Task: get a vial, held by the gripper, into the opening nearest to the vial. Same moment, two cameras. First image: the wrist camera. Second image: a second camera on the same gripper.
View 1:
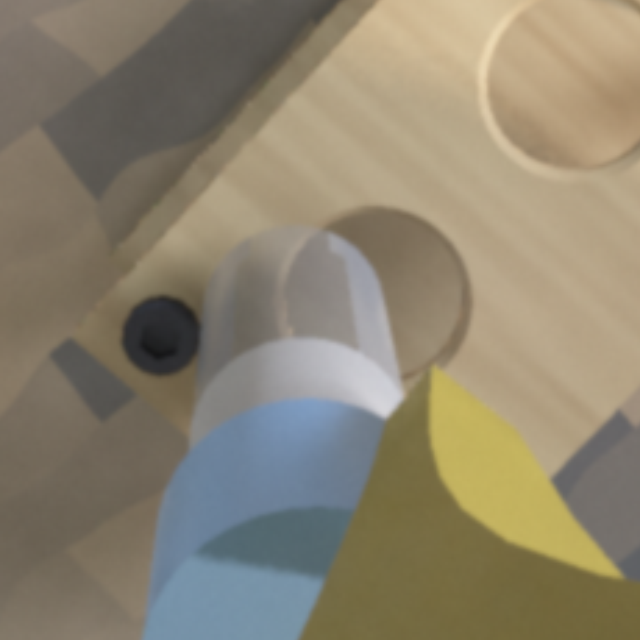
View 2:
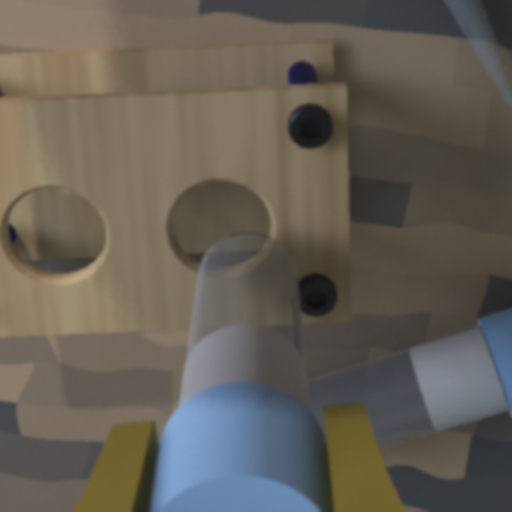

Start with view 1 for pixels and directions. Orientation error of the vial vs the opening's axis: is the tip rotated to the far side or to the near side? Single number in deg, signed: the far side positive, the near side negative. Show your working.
If it were straight, the vial would be seen about 17° from end-on
It's seen about 19° from end-on
Its back end leans 19 - 17 = 2° to the far side, so its tip points to the near side
So: -2
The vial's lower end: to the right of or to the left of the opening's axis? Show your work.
Tip at [293, 308], opening at [373, 302]
Gap along the axis ≈ 4.4 mm
Pushed straight in, it lands at [294, 292]
Its miss has a component of 78.9 px left
Scale that way ≈ 11.83 px/mm
Offset = 78.9 / 11.83 = 6.7 mm
So: left
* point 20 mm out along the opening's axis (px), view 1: [379, 383]
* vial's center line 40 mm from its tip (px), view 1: [306, 534]
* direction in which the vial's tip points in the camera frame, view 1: [-0.04, -0.19, 0.98]
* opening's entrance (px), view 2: [221, 229]
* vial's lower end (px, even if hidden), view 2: [248, 275]
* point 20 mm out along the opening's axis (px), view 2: [215, 300]
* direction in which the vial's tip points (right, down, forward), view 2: [-0.01, -0.21, 0.98]
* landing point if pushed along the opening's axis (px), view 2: [248, 260]
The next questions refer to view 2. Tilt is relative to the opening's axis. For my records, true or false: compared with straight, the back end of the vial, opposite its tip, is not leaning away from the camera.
True
